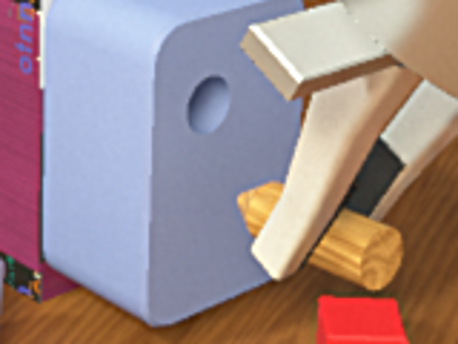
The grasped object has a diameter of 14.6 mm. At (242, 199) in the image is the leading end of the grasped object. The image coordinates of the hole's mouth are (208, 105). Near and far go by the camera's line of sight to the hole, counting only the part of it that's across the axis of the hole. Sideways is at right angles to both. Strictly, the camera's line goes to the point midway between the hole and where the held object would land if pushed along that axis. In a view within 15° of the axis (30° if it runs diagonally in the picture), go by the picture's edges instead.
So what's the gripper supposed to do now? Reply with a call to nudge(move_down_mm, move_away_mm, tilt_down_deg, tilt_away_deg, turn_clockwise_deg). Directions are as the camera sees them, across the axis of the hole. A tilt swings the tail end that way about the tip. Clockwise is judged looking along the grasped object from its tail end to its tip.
nudge(-17.8, -11.1, 2, 1, 0)

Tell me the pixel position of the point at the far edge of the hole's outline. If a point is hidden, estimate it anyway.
(226, 113)

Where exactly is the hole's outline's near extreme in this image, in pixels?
(190, 96)

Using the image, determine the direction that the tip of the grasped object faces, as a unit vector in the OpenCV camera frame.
[-0.65, -0.19, 0.74]

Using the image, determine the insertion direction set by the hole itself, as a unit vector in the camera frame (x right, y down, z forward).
[-0.66, -0.22, 0.72]

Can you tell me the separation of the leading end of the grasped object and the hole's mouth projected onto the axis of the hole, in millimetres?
12.0

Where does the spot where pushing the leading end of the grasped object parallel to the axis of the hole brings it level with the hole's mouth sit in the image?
(207, 183)
